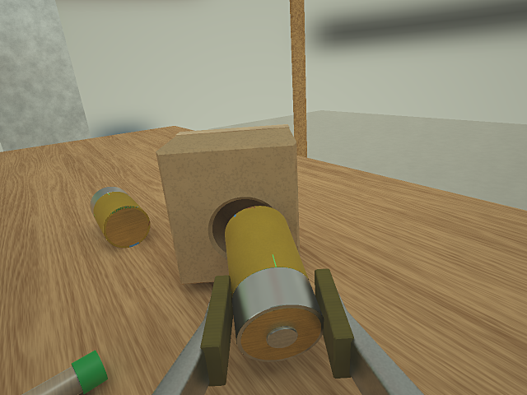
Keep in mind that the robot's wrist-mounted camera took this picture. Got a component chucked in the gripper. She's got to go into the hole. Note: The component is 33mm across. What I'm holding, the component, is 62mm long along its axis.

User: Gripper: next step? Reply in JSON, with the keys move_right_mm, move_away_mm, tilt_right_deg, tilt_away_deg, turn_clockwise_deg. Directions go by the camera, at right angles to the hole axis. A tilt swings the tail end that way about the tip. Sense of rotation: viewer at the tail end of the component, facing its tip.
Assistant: {"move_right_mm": -5.8, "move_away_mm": 2.2, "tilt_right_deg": -9, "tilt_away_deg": -11, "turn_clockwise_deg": 0}
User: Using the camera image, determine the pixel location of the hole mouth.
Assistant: (245, 231)
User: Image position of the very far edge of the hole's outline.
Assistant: (244, 260)
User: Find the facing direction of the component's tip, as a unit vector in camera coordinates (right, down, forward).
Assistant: [-0.17, -0.53, 0.83]
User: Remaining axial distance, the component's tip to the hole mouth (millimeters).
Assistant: 3.9 mm
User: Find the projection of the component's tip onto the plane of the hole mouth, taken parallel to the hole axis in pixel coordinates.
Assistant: (256, 228)
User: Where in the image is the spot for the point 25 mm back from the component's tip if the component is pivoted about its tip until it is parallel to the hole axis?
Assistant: (256, 257)
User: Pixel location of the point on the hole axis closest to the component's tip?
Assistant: (245, 235)
